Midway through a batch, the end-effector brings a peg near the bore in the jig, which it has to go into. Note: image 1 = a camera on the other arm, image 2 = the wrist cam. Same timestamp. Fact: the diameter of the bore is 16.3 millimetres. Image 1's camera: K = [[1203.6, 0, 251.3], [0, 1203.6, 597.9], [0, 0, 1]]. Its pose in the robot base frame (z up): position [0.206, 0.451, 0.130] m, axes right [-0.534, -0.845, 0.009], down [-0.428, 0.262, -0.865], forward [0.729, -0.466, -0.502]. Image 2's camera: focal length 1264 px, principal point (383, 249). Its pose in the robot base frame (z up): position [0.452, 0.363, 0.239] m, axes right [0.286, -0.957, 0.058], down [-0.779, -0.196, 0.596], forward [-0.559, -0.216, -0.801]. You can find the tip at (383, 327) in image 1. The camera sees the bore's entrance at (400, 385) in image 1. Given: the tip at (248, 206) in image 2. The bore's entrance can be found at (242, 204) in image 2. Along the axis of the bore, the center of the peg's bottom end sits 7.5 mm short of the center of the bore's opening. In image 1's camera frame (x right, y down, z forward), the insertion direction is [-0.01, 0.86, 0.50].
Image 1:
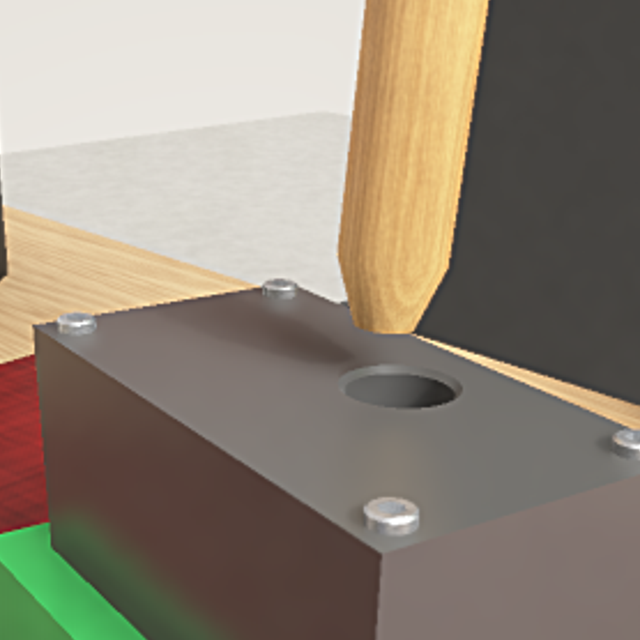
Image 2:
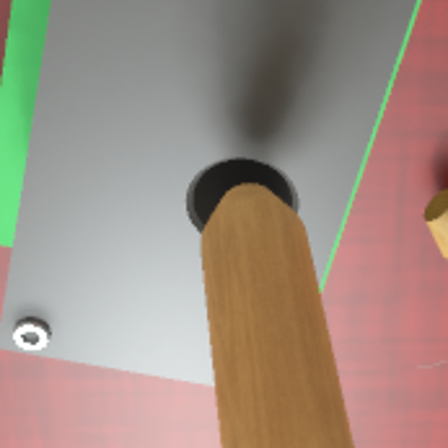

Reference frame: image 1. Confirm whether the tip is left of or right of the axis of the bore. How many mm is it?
3.0 mm left
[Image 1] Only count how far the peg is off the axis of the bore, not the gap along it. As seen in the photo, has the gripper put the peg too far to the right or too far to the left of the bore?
It has put it too far to the left.
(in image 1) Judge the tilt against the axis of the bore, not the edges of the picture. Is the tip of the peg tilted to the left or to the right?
The tip is tilted to the left.
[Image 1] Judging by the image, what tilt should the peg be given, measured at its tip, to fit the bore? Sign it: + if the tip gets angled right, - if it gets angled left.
4°
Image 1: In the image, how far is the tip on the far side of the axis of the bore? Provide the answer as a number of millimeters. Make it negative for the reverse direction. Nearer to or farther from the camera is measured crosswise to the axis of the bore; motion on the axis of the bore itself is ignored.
+3.8
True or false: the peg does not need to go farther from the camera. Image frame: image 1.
True
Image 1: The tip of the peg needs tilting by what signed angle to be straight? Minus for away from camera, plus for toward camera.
-6°
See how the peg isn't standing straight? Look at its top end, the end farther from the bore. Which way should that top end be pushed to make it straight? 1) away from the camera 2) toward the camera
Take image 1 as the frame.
2
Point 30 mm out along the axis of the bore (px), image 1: (415, 173)
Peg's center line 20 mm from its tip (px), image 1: (402, 184)
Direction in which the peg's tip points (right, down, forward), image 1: [-0.09, 0.90, 0.42]
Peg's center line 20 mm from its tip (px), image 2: (260, 284)
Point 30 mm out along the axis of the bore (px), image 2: (236, 321)
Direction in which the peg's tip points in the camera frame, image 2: [-0.17, -0.59, 0.79]
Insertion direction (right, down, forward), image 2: [-0.06, -0.60, 0.80]
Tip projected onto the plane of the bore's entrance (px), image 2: (249, 180)
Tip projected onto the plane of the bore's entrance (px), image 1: (380, 376)
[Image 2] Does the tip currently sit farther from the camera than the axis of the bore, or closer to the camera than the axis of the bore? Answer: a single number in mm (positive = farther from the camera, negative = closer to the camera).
-4.7
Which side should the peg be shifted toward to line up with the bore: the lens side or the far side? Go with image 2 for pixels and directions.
the far side
